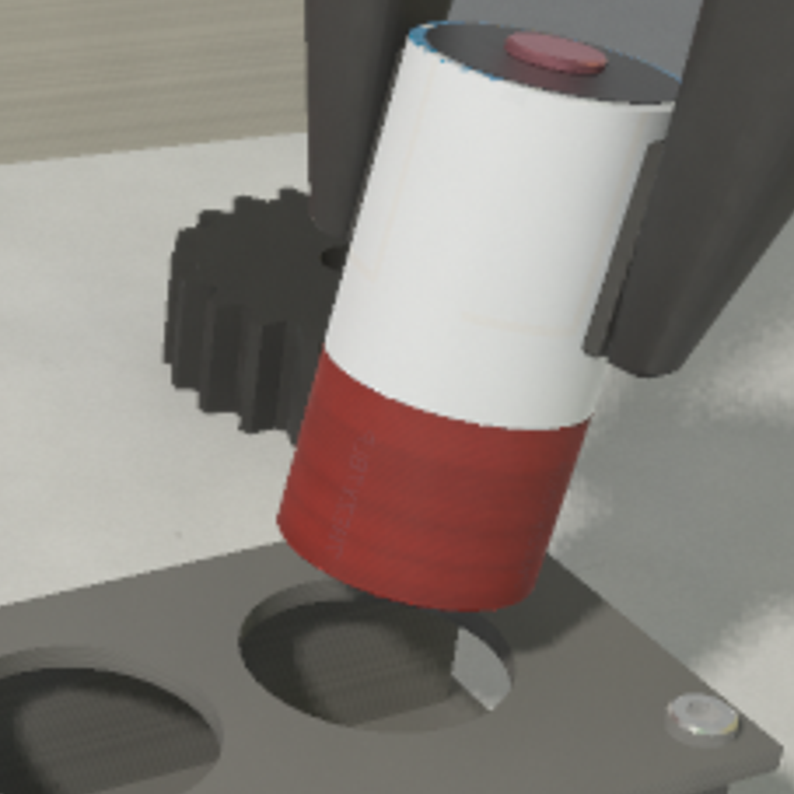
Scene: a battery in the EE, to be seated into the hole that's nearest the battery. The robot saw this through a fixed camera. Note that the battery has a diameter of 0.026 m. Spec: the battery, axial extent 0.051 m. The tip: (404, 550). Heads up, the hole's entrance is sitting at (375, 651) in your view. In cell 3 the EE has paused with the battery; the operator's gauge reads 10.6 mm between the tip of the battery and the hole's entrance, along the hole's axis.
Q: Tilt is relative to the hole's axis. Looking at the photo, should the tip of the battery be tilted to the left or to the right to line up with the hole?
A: To the right.
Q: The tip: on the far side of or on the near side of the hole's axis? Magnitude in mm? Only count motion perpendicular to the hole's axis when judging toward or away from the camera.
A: Far side, 3 mm
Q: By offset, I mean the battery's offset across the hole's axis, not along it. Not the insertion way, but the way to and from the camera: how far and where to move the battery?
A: 3 mm closer to the camera
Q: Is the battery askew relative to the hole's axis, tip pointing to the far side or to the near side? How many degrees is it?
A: Near side, 8 deg
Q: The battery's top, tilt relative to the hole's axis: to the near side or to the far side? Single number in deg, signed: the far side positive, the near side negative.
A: +8
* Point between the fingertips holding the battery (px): (481, 296)
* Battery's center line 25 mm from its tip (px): (475, 318)
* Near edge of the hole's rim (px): (363, 730)
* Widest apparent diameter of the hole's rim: 279 px
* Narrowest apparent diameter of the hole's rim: 151 px
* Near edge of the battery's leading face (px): (399, 604)
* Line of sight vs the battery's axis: 67 deg
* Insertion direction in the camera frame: [0.01, 0.83, 0.56]
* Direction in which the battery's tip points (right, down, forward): [-0.15, 0.87, 0.47]
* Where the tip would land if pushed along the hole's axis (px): (390, 637)
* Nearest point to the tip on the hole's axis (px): (388, 564)
